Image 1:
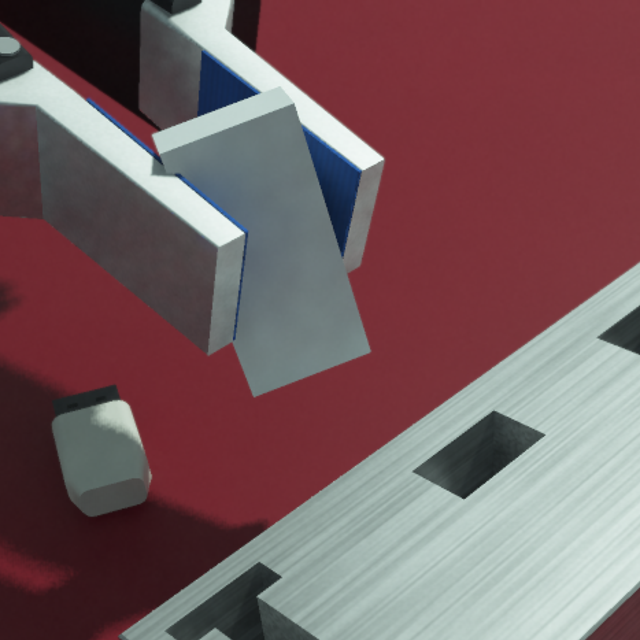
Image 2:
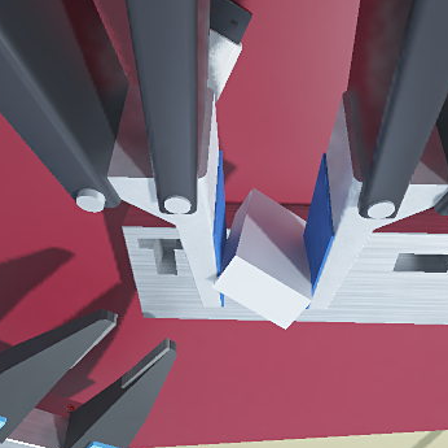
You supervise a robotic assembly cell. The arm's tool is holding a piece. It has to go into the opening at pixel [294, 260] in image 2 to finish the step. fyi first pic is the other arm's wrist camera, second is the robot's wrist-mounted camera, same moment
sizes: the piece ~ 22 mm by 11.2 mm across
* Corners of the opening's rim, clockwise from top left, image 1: (411, 471), (493, 410), (546, 434), (464, 499)

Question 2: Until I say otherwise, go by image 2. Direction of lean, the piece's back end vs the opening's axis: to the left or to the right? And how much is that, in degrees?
Left, 3.7°

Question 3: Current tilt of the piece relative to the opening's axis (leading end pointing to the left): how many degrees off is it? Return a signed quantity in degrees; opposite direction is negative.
-3.7
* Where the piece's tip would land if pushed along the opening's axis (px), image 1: (312, 419)
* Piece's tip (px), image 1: (305, 361)
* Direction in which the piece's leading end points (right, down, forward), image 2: [0.10, -0.52, 0.85]

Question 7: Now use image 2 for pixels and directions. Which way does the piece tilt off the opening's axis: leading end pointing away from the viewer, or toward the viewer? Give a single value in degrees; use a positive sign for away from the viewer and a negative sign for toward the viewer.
11.3

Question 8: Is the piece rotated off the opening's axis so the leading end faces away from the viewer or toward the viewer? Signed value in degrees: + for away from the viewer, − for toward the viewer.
11.3
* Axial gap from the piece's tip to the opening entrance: 13.1 mm
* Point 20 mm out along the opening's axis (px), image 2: (298, 295)
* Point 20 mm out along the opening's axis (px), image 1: (479, 357)

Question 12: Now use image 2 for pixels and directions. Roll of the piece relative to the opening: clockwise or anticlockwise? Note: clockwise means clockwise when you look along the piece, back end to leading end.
Clockwise

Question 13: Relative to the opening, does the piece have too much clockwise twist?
Yes.
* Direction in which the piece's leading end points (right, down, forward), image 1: [0.28, 0.77, 0.57]

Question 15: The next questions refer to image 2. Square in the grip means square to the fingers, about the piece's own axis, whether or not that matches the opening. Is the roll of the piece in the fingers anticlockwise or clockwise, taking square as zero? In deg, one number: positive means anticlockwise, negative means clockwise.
-31.1
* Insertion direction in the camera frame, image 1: [0.09, 0.76, 0.65]
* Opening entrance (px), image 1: (479, 452)
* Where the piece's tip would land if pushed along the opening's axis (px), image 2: (270, 196)

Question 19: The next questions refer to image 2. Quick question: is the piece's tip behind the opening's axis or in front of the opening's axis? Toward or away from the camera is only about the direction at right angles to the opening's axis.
In front

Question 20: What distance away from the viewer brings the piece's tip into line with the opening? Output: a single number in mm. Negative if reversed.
31.6
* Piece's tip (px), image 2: (271, 217)
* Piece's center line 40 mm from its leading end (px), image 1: (232, 149)
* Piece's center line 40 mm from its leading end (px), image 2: (263, 282)

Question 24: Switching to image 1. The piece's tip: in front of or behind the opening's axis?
Behind

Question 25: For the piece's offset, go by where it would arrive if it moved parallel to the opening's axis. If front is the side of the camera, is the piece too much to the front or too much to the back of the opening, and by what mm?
Too much to the back, 13.1 mm.
